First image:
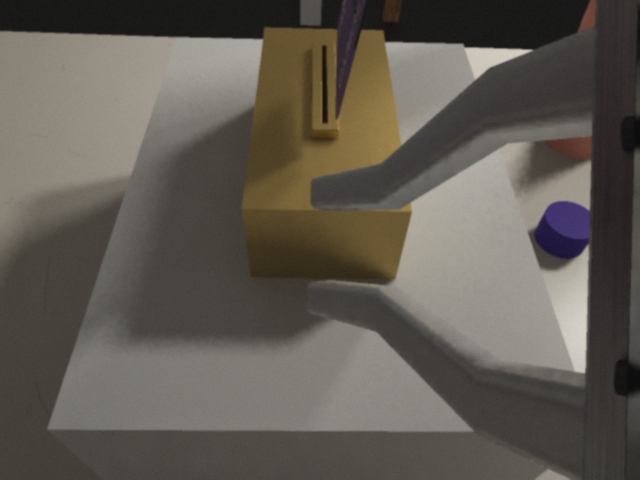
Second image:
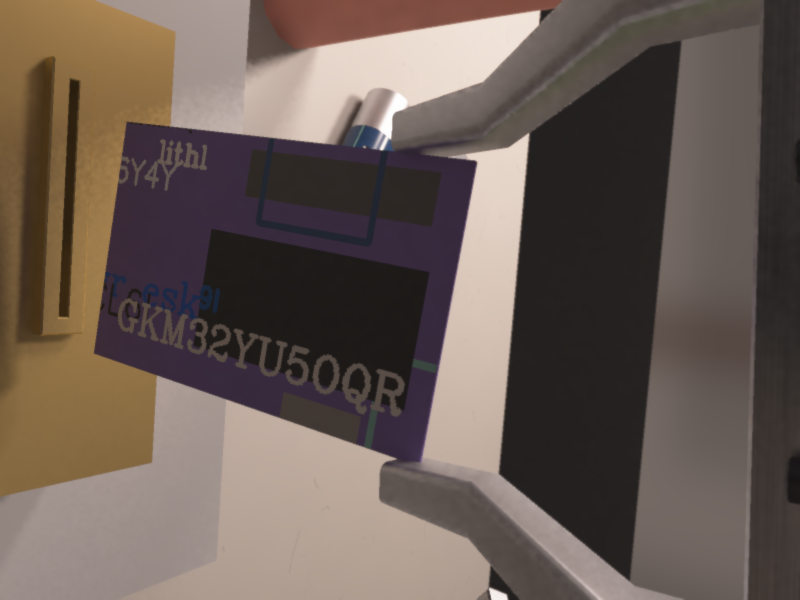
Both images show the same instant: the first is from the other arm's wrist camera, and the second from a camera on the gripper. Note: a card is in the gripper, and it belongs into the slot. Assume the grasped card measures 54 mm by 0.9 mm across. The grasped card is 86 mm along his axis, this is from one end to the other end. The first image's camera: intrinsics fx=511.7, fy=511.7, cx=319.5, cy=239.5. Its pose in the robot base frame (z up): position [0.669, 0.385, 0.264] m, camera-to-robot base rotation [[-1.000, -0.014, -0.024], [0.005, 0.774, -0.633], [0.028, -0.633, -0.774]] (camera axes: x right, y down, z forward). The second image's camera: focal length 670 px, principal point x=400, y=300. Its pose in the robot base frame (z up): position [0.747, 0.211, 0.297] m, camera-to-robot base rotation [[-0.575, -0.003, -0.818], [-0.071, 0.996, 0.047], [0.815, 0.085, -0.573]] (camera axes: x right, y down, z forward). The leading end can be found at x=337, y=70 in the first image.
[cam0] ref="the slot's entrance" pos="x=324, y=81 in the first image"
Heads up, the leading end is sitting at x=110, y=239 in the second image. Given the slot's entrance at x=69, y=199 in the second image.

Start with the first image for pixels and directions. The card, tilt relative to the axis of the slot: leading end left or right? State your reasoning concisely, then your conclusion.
Leading end at x=337, y=70
20 mm back along its center line: x=348, y=24
If it were straight, that would be at x=340, y=20
The difference has a component of 7.9 px right
At about 2.82 px/mm, that's 7.9 / 2.82 = 2.8 mm
Its tail end leans asin(2.8 / 20) = 8° that way, so its leading end points left
Answer: Left
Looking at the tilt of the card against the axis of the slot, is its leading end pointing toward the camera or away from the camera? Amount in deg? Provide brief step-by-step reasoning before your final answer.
If it were straight, the card would be seen about 58° from end-on
It's seen about 52° from end-on
Its tail end leans 58 - 52 = 6° toward the camera, so its leading end points away from the camera
Answer: Away, 6°
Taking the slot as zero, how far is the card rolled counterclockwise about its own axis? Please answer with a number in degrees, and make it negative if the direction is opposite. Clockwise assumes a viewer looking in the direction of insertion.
-1
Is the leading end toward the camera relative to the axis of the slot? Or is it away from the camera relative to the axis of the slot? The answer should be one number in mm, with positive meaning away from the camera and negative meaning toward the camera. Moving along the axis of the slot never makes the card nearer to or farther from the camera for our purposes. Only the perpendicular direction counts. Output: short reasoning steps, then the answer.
The first image: leading end at x=337, y=70, slot at x=324, y=81
The second image: leading end at x=110, y=239, slot at x=69, y=199
Let g be the gap along the axis, d the offset away from the first image's camera, and s the offset to the right in the first image
s ≈ 4.9 mm
In the first image it looks 4.2 mm out along the axis: 0.83 g + 0.55 d - 0.01 s = 4.2
In the second image it looks 9.0 mm across the axis (down is positive): -0.99 d + 0.17 s = 9.0
Solving: g = 10.6 mm, d = -8.2 mm
Answer: -8.2
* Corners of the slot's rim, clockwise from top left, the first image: x=321, y=45, x=326, y=45, x=328, y=123, x=322, y=122
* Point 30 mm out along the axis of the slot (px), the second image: x=146, y=199
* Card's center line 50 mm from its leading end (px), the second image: x=283, y=278
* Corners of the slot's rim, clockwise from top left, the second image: x=70, y=79, x=79, y=82, x=68, y=316, x=59, y=316
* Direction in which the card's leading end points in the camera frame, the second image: [-0.87, -0.20, 0.45]
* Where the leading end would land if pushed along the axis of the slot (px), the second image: x=86, y=237
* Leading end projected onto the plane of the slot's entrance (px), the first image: x=335, y=93
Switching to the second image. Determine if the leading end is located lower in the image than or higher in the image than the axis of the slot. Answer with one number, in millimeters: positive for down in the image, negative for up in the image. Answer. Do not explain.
8.8
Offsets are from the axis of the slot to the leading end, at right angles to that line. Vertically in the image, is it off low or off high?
Low
